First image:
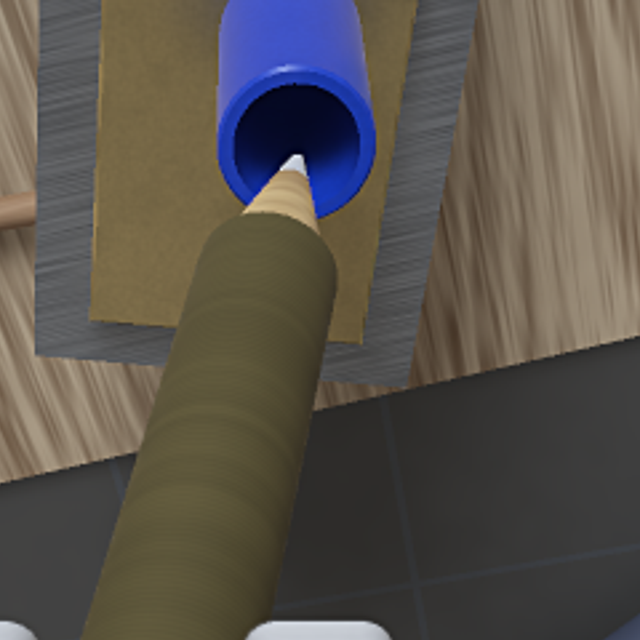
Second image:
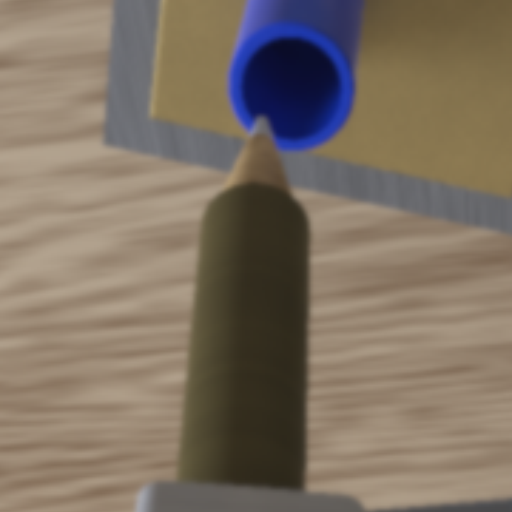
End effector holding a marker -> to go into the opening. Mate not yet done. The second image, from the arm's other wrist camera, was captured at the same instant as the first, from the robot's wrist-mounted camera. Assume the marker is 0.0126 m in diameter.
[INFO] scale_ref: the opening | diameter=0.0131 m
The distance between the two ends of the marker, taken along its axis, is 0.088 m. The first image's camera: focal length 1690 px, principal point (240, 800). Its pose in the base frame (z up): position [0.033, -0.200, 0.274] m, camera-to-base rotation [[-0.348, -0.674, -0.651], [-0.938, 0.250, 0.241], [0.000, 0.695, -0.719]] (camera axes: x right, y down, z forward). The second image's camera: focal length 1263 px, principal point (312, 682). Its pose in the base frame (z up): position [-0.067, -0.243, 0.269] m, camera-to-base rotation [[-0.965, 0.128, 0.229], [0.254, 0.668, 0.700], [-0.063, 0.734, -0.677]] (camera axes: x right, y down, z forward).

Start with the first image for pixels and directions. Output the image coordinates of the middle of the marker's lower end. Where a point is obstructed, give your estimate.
(297, 160)
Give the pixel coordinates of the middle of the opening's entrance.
(296, 147)
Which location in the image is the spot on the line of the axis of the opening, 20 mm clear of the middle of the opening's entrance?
(301, 236)
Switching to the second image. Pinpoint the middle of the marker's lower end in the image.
(262, 121)
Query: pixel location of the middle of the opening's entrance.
(291, 89)
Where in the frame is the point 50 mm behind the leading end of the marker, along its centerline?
(245, 407)
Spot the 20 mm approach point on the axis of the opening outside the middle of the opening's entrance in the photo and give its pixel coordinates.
(278, 160)
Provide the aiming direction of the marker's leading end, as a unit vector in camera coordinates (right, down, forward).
[0.01, -0.83, 0.56]
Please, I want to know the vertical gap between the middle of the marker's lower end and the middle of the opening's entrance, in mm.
10 mm
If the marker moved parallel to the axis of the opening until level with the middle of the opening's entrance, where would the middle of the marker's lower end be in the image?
(268, 88)
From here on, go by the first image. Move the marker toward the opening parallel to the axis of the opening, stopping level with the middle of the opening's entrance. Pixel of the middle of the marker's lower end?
(294, 119)
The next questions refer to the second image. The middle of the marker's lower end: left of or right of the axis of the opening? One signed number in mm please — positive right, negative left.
-3
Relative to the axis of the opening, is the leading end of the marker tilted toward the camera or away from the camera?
toward
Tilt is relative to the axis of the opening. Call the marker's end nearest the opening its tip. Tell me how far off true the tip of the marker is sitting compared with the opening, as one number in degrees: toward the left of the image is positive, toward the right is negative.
5°
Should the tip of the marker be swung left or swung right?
It should be swung right.
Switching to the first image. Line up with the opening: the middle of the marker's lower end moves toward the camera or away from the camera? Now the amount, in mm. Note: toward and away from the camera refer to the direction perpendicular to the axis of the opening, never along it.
away, 3 mm
